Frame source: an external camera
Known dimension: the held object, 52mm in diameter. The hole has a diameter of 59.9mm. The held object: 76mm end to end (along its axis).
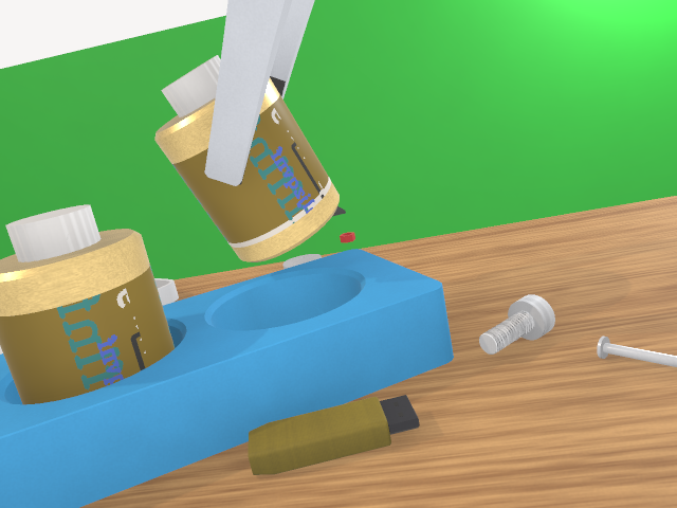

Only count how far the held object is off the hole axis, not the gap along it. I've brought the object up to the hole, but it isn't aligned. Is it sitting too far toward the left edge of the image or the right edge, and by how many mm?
The right edge, 8 mm
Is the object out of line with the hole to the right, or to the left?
right
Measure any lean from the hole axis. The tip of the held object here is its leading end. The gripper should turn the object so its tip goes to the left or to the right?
So the tip goes to the left.
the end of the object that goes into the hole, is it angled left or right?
right
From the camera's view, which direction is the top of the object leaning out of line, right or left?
Left
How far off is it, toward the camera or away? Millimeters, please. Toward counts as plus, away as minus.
-34 mm
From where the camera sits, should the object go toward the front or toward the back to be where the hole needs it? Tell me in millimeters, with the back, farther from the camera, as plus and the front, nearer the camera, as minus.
-34 mm
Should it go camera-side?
Yes.
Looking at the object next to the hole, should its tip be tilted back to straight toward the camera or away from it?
Its tip should be tilted back toward the camera.
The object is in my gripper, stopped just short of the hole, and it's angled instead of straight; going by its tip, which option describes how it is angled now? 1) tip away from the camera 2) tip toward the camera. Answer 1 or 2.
1
